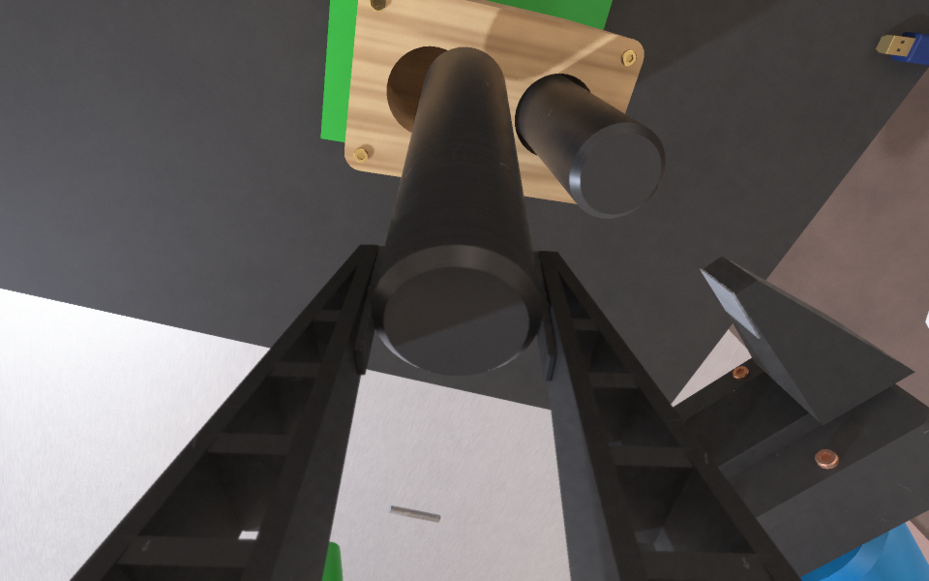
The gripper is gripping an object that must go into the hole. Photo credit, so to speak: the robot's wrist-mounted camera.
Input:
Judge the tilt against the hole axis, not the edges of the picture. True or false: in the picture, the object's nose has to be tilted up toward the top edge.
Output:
False

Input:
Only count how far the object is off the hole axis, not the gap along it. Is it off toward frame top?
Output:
Yes

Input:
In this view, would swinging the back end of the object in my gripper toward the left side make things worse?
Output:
Yes

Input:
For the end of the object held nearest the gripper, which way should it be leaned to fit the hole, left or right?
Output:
right

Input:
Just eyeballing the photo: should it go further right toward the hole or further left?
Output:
It should go further left.

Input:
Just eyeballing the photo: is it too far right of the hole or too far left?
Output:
It's too far right.

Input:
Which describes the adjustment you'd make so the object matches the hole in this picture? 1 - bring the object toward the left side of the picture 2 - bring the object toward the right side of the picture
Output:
1
